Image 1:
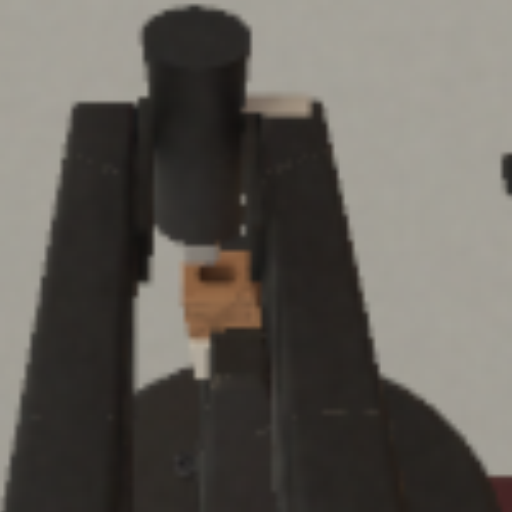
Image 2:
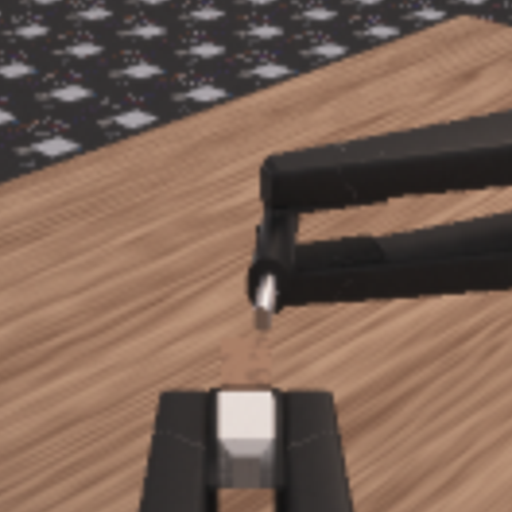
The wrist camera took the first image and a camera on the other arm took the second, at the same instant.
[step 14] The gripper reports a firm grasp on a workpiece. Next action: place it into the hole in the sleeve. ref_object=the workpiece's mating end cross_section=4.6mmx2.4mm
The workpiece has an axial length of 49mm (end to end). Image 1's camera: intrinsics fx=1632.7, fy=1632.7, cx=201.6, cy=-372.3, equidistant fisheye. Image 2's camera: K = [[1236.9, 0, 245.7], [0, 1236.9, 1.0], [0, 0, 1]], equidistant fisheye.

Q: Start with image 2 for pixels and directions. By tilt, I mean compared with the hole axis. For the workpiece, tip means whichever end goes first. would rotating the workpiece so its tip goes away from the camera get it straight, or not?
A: yes

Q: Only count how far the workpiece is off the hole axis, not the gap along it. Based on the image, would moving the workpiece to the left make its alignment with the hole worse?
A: No

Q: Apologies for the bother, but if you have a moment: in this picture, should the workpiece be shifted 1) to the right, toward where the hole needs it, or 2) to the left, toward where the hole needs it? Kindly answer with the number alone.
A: 2

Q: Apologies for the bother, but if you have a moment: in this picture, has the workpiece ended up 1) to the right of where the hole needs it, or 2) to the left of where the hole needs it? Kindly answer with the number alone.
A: 1

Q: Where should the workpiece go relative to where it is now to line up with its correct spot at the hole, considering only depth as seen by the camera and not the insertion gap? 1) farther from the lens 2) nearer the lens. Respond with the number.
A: 1

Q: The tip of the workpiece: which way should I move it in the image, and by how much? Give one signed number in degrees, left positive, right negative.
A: -6.1°
